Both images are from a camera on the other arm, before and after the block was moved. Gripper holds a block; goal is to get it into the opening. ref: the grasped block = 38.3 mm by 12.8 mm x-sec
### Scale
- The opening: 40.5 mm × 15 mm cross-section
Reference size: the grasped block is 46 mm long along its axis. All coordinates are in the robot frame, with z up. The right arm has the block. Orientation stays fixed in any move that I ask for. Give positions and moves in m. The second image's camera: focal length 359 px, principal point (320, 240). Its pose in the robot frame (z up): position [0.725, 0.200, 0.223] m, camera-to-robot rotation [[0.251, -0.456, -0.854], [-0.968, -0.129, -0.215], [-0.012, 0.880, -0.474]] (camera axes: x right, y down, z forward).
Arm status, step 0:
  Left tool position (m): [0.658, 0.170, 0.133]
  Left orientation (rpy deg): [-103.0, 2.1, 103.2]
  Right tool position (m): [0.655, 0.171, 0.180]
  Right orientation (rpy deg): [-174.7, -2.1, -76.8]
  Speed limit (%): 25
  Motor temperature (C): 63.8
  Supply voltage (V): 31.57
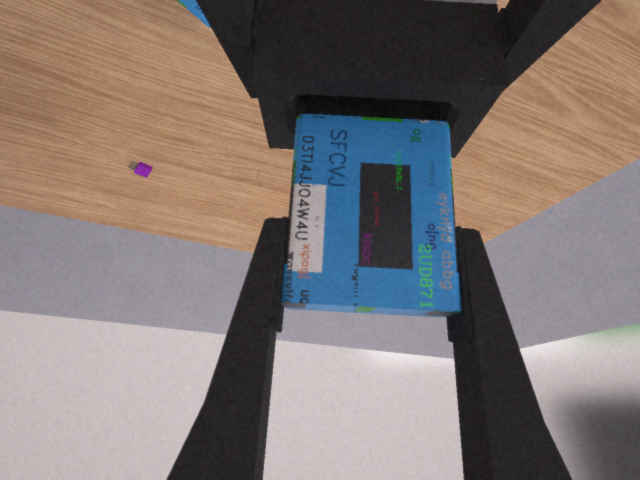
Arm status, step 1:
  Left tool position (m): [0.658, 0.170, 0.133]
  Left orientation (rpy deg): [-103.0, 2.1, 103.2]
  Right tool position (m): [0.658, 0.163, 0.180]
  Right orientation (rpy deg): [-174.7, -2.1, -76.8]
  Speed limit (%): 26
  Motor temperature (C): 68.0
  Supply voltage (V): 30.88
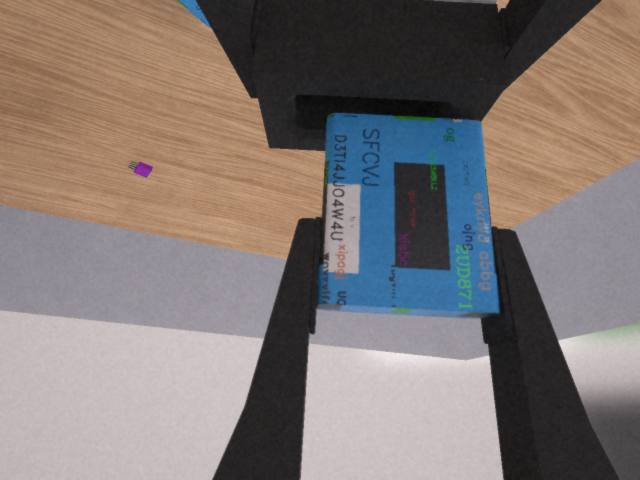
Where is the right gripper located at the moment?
[0.658, 0.163, 0.180]
